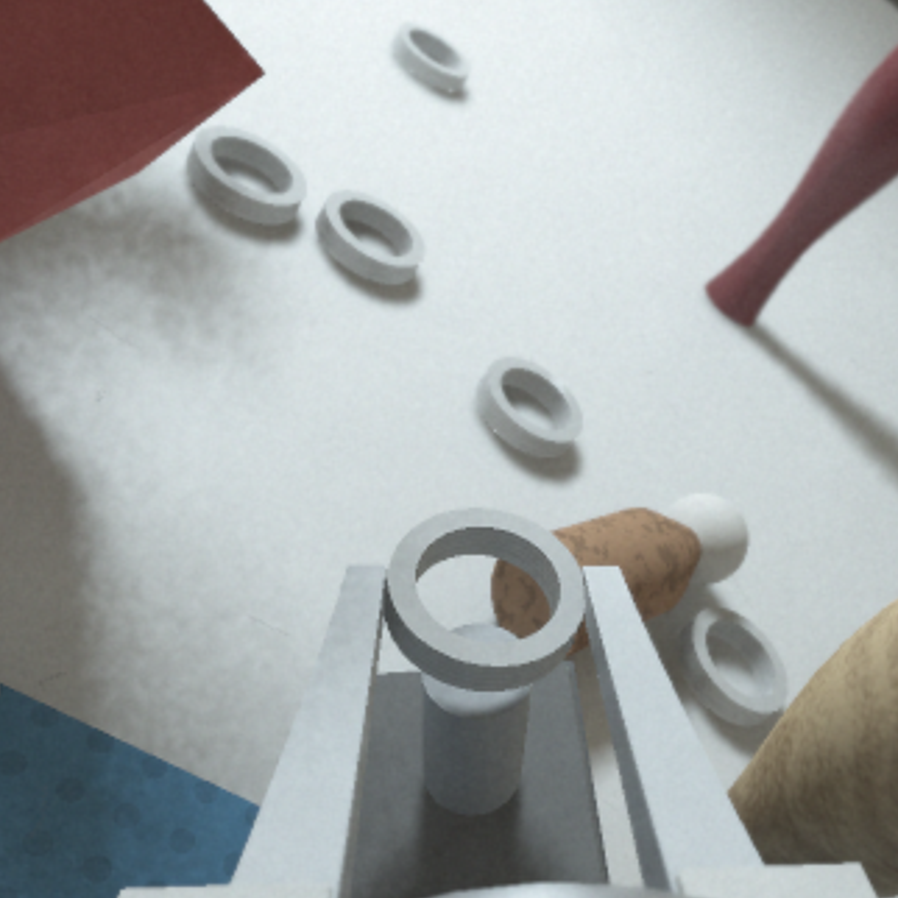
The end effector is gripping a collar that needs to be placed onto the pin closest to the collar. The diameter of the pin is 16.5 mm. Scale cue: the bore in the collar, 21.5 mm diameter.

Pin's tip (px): [478, 669]
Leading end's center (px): [481, 610]
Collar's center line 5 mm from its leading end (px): [487, 589]
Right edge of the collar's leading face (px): [575, 621]
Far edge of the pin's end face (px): [480, 623]
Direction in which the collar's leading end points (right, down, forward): [-0.23, 0.69, 0.69]
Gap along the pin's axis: 3.7 mm
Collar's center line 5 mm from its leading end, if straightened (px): [482, 590]
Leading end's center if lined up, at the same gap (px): [479, 656]
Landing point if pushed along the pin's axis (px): [480, 624]
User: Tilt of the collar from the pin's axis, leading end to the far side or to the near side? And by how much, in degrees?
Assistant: 2° to the near side
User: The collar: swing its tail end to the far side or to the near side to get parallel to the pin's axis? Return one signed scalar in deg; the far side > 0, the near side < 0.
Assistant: -2
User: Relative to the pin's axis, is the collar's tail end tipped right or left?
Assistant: Right
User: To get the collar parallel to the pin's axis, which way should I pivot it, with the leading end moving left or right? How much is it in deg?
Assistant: 7° right
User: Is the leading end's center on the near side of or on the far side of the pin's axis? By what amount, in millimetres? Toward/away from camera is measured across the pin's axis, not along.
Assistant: 8.2 mm to the far side
